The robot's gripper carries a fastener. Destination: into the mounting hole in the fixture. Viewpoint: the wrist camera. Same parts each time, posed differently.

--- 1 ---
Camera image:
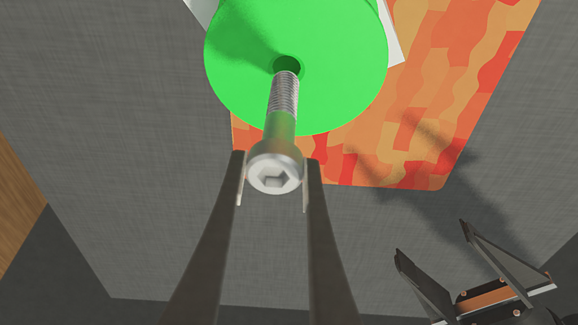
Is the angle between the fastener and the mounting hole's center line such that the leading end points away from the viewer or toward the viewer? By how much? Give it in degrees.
2 degrees away
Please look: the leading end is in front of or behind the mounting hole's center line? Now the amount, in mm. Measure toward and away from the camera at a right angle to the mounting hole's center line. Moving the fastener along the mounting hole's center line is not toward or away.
0.0 mm
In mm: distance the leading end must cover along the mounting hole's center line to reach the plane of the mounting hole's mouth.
9.3 mm

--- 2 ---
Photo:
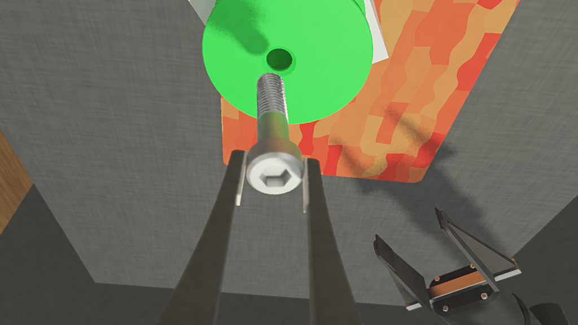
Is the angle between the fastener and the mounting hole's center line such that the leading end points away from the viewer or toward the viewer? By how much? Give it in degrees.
5 degrees away
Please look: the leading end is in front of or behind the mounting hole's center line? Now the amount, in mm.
3.9 mm in front
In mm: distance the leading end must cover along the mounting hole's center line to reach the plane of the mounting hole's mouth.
23.7 mm

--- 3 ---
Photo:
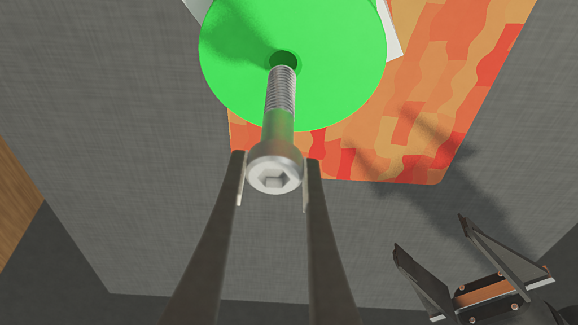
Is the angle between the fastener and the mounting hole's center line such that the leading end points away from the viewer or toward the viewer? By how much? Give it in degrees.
0 degrees
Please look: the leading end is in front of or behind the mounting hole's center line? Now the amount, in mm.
0.0 mm
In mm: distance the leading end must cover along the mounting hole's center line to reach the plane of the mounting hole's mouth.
8.2 mm
